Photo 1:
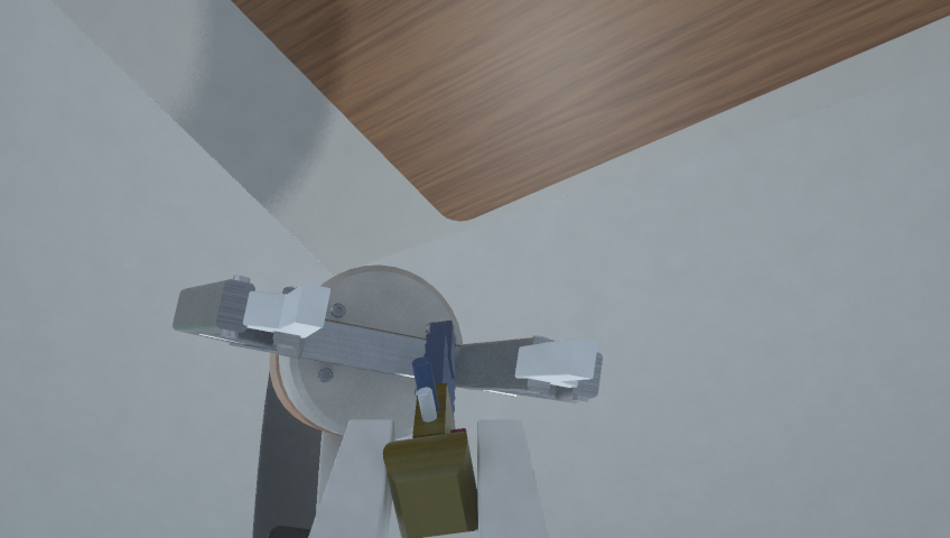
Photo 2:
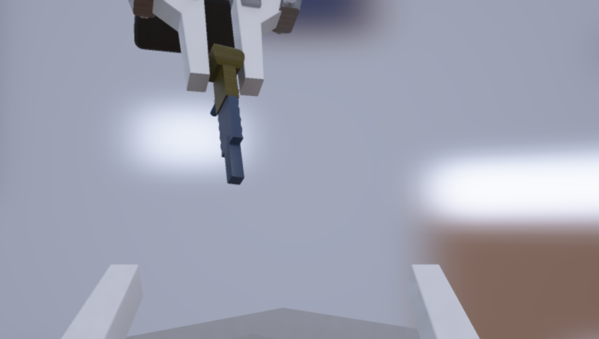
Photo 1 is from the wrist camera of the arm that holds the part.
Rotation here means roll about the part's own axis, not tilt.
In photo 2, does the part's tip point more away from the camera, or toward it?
toward
